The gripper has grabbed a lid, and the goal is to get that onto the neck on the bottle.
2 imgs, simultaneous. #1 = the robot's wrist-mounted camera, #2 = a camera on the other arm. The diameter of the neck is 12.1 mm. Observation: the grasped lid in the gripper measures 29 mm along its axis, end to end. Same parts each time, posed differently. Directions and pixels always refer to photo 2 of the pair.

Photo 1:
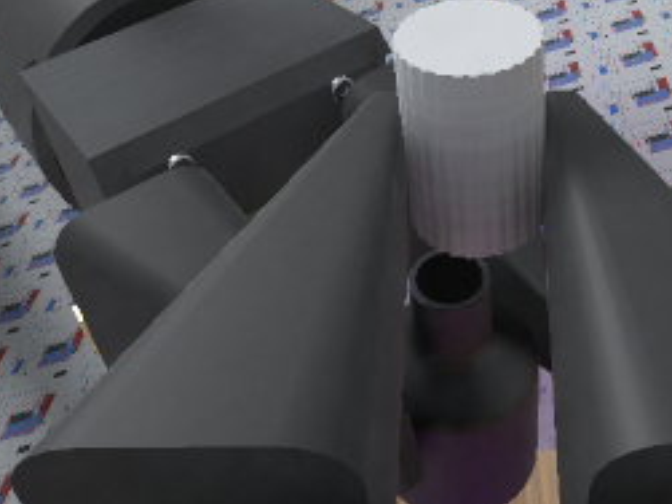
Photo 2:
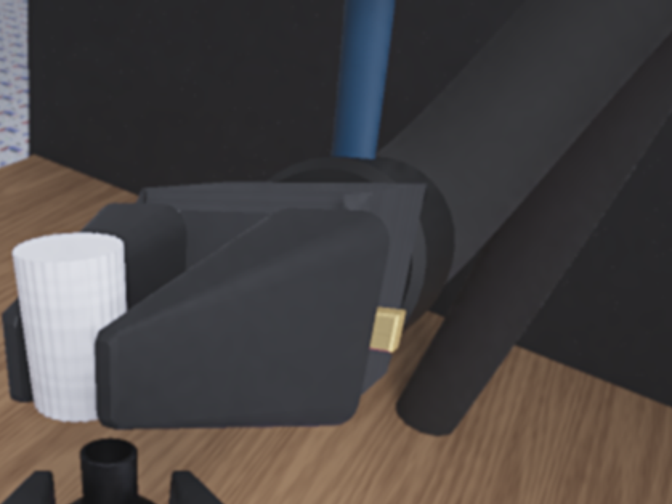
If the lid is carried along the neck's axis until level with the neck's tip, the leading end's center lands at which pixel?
(85, 448)

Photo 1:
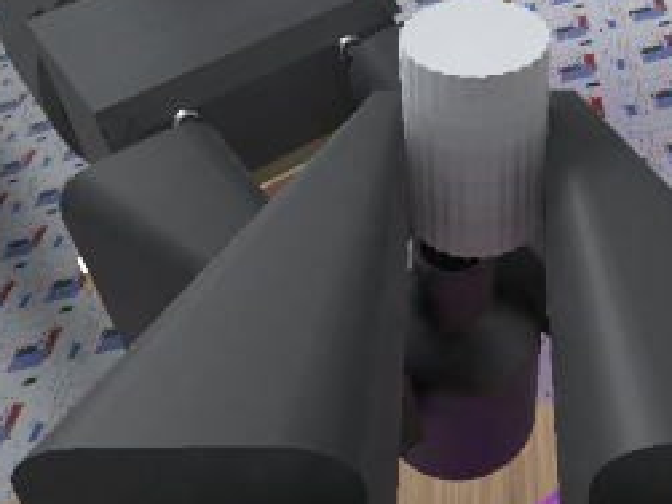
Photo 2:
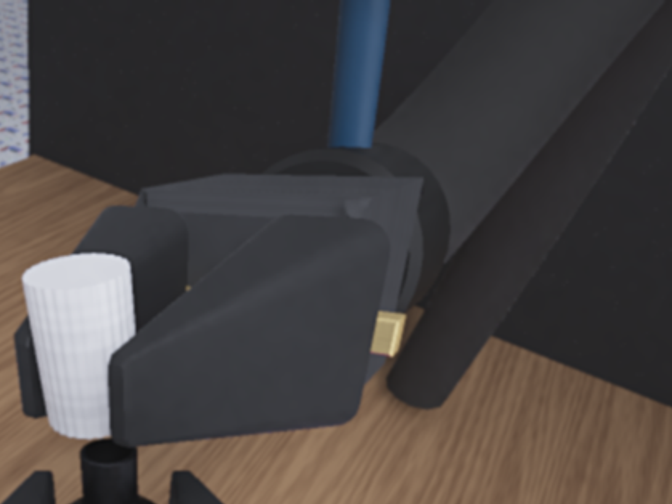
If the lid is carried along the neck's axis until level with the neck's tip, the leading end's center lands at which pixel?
(96, 446)

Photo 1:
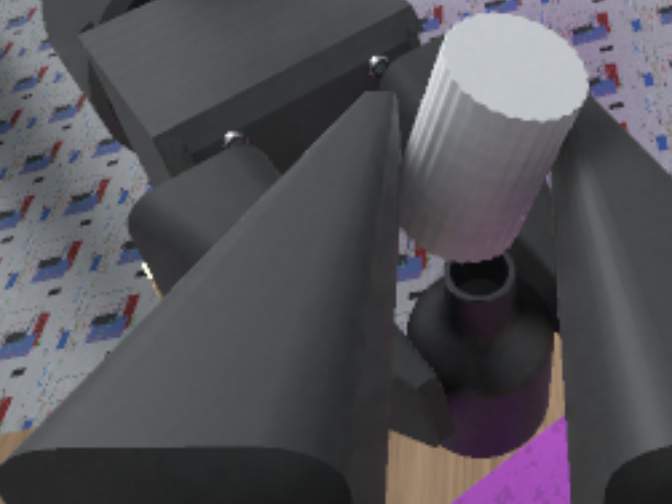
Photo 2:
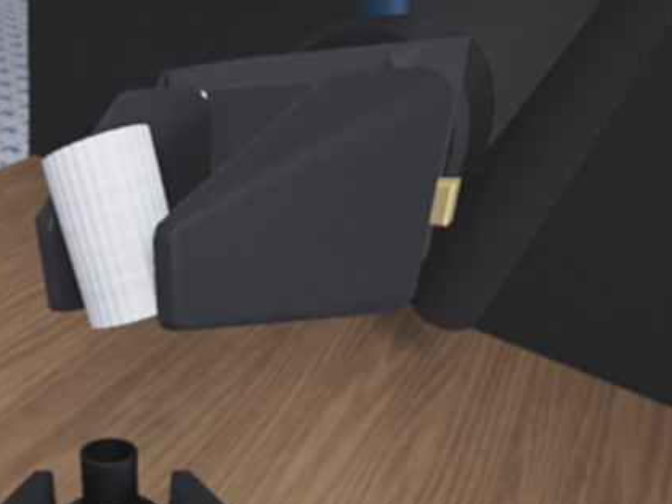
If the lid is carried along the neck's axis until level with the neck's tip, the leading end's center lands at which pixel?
(140, 440)

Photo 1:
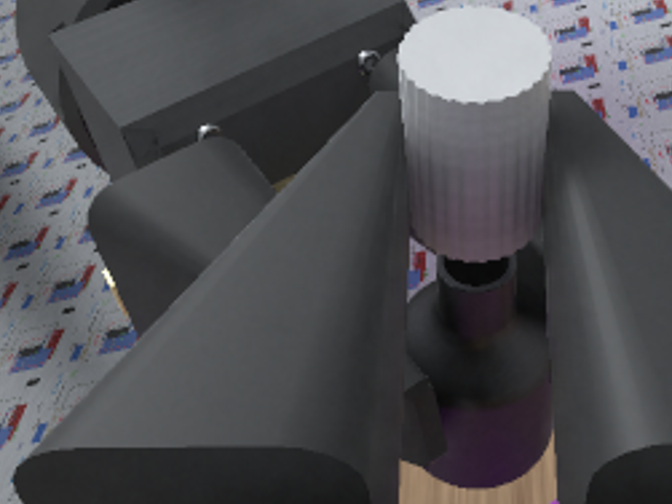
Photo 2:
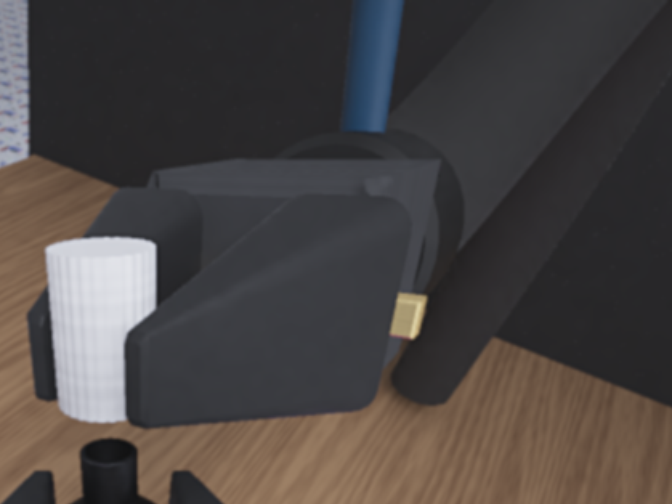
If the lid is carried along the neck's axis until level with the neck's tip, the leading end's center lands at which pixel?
(108, 450)
